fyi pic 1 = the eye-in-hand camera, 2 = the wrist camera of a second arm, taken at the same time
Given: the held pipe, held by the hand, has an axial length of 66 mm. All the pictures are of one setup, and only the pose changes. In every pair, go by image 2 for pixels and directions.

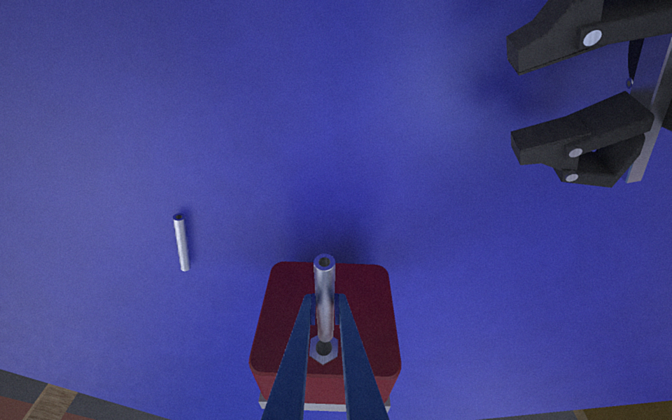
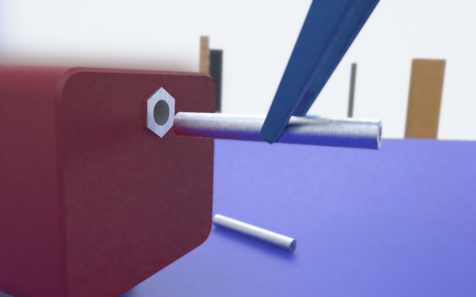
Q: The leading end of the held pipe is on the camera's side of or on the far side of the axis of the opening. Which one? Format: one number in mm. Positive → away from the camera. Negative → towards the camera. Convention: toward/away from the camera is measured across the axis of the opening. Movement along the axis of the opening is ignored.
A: -0.4
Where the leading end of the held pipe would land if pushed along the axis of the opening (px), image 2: (160, 122)

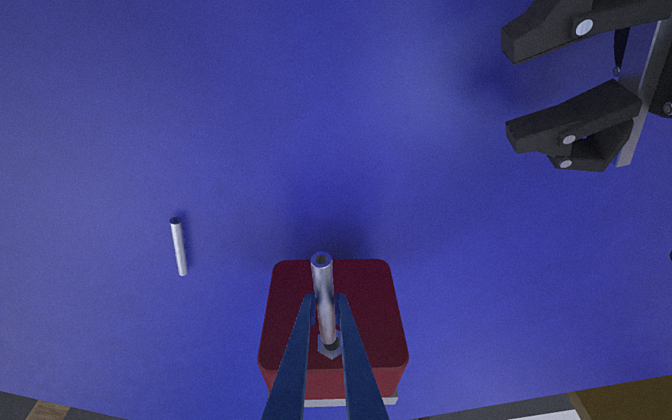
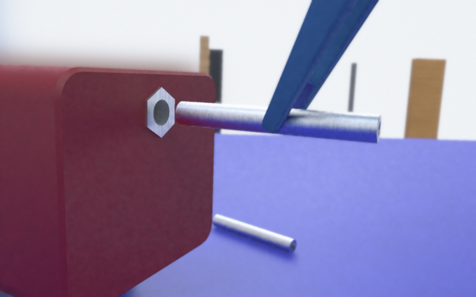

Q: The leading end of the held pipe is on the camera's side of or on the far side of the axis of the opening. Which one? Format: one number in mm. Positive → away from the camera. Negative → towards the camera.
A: +1.7
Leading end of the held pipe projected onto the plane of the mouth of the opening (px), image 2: (164, 112)

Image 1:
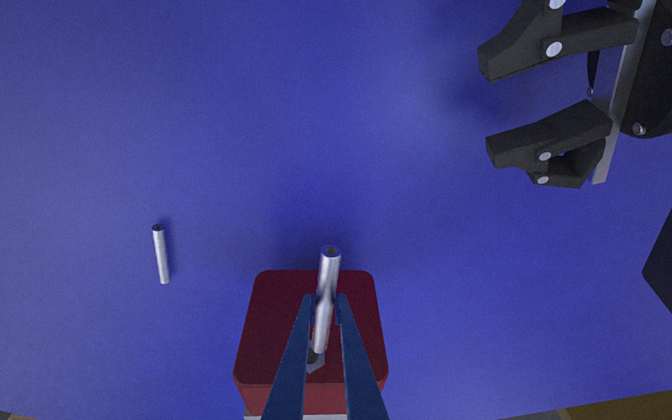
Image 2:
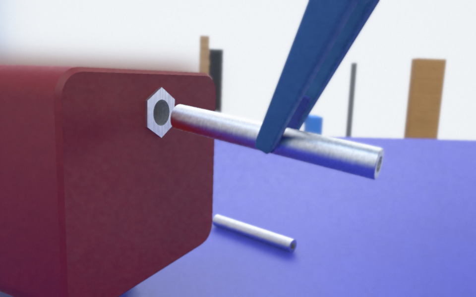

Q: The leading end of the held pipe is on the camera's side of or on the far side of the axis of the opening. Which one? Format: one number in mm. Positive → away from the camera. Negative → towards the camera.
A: -4.8
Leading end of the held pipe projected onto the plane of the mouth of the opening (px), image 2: (152, 114)

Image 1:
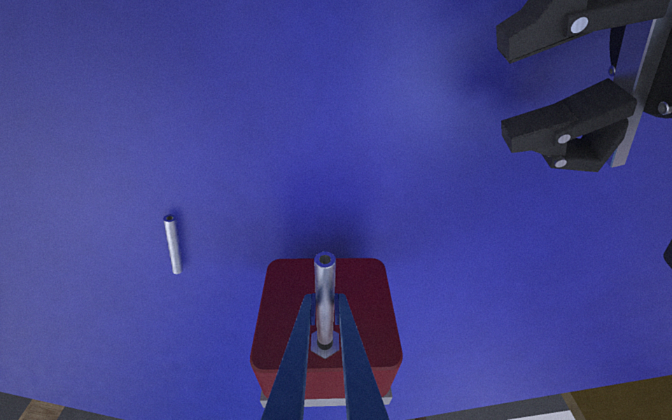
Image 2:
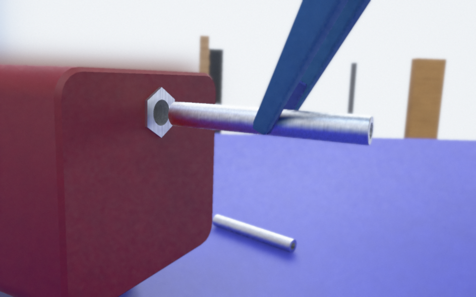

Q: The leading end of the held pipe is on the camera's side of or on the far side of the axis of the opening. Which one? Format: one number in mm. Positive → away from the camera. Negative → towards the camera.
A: 0.0
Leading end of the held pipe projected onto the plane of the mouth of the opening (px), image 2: (161, 112)

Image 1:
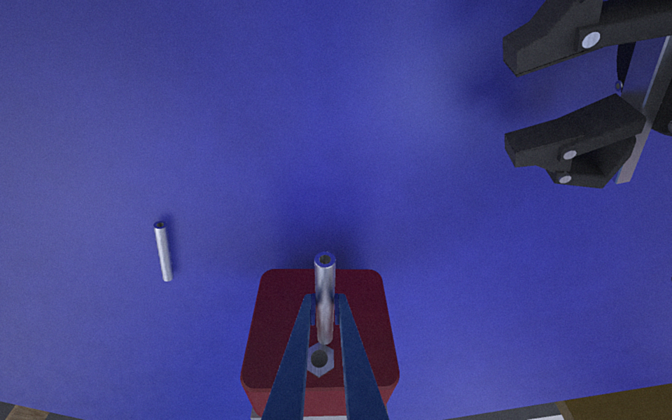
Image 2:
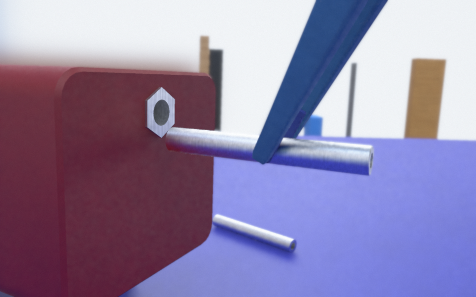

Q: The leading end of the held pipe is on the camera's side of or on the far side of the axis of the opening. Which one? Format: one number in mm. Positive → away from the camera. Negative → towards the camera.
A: -1.7
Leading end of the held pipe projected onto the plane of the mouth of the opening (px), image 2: (156, 137)
